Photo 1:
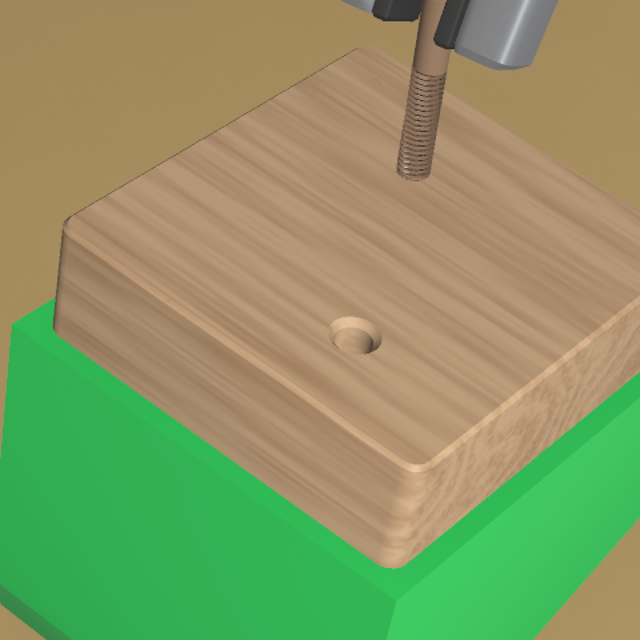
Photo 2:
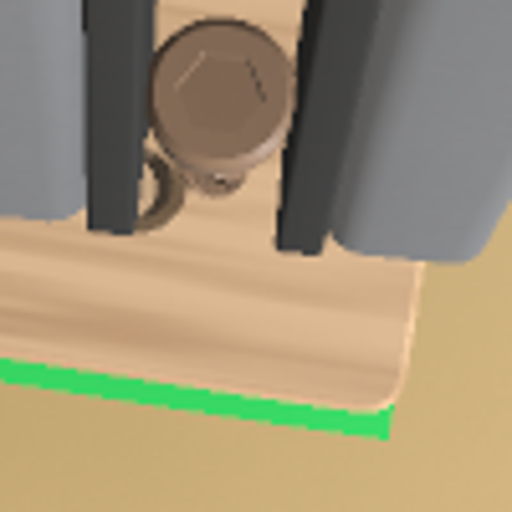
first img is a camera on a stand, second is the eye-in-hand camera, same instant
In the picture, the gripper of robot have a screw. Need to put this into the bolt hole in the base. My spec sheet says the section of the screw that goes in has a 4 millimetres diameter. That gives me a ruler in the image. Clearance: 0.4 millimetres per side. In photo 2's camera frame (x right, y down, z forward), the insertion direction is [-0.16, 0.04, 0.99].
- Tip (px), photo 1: [412, 172]
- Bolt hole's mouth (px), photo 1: [354, 335]
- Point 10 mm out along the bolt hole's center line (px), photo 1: [368, 273]
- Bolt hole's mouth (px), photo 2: [137, 182]
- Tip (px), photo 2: [213, 161]
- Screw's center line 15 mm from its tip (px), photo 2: [216, 126]
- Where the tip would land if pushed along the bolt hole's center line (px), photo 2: [173, 174]
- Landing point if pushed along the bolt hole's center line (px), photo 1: [374, 341]
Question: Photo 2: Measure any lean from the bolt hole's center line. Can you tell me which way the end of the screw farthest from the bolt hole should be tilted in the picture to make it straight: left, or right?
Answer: Right
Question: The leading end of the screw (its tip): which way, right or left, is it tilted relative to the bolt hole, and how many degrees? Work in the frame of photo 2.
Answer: Right, 5°
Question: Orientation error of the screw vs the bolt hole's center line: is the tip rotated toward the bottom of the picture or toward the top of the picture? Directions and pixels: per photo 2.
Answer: Down
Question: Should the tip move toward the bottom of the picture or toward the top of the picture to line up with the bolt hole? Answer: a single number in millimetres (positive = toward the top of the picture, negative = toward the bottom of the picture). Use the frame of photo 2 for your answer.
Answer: -0.5
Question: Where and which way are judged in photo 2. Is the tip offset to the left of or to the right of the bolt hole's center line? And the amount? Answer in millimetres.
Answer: 2.4 mm right
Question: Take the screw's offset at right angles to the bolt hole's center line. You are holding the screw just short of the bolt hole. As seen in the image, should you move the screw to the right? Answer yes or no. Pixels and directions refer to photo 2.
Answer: No
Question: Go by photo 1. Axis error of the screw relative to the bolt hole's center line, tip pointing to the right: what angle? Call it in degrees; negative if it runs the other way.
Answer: 3
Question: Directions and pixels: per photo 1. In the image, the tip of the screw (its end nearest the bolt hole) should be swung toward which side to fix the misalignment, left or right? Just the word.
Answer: left
